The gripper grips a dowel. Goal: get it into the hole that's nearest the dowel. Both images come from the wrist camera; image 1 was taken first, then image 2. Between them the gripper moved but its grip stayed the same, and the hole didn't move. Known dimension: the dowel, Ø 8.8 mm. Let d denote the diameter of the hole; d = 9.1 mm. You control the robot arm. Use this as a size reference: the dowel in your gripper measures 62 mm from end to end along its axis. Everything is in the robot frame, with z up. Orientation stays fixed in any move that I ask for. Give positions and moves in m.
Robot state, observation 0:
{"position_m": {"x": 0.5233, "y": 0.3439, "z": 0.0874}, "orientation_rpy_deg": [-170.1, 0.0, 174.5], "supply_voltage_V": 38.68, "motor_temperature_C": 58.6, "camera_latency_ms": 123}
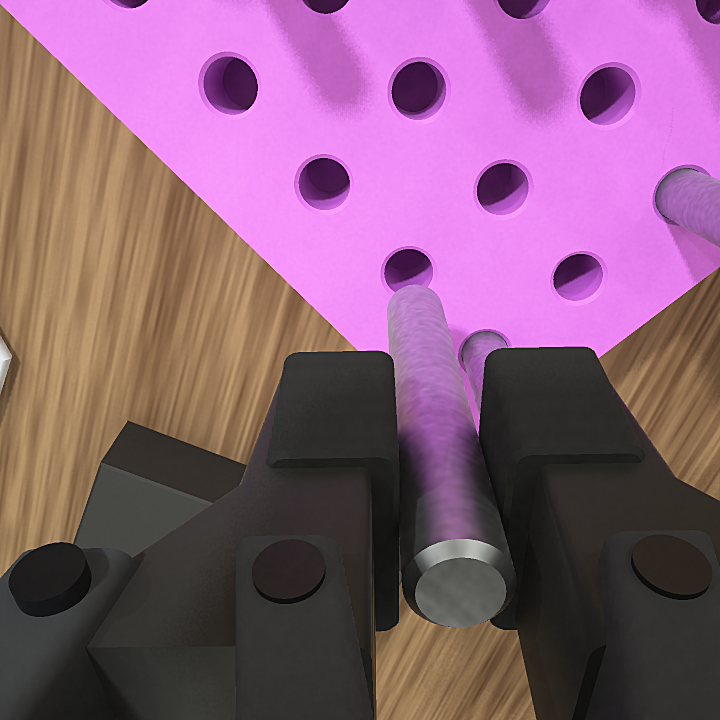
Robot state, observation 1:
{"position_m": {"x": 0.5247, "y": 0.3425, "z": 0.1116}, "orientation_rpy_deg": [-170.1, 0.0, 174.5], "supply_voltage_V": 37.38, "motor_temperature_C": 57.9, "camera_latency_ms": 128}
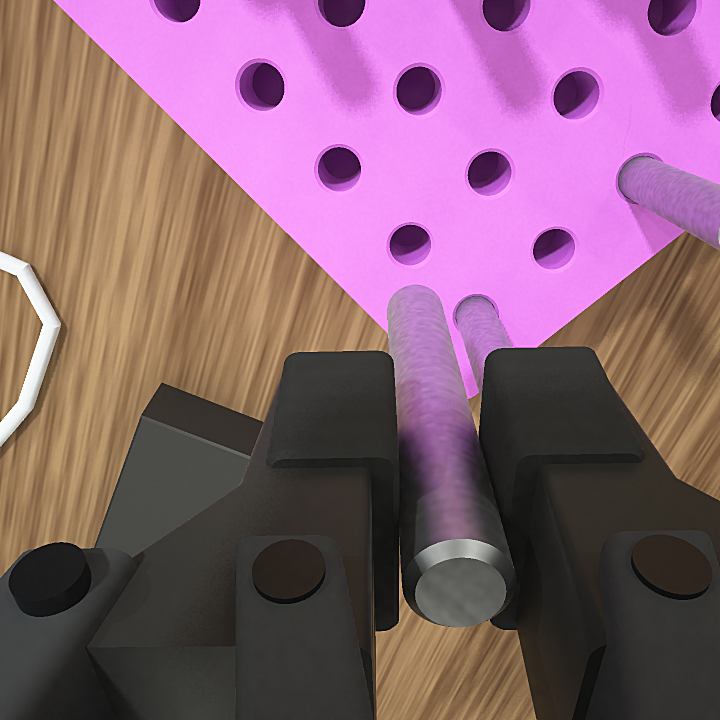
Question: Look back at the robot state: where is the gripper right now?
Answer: {"x": 0.5247, "y": 0.3425, "z": 0.1116}

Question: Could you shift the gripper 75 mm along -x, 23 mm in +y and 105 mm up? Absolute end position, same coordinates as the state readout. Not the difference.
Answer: {"x": 0.4497, "y": 0.3655, "z": 0.2166}

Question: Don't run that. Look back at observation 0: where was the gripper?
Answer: {"x": 0.5233, "y": 0.3439, "z": 0.0874}
